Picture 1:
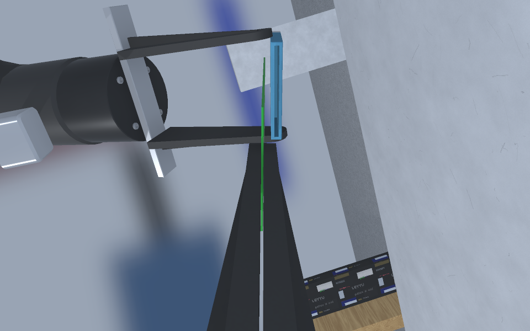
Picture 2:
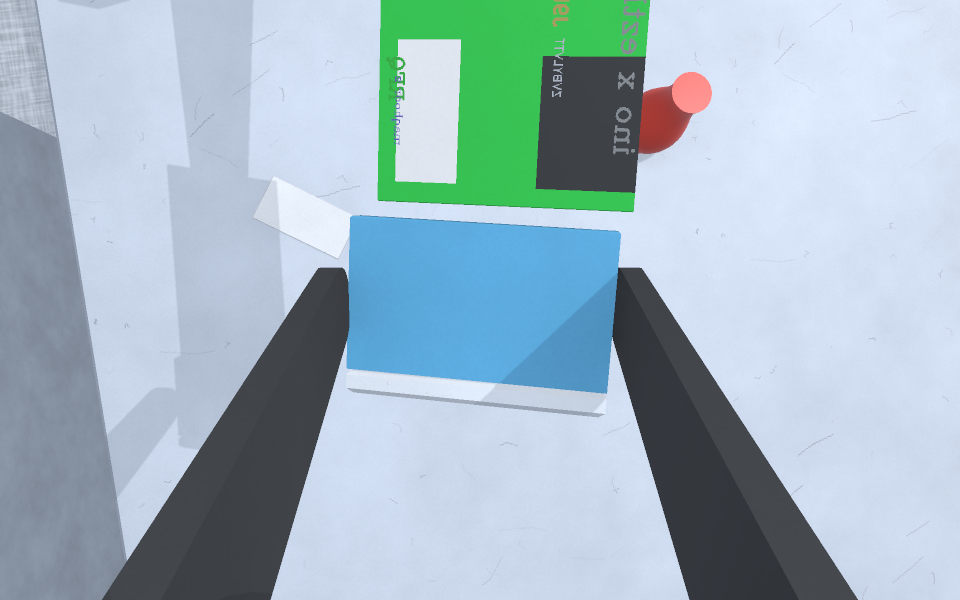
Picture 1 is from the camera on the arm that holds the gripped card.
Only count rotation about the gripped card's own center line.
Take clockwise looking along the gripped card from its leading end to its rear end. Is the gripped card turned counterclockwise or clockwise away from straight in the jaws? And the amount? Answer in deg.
0 deg
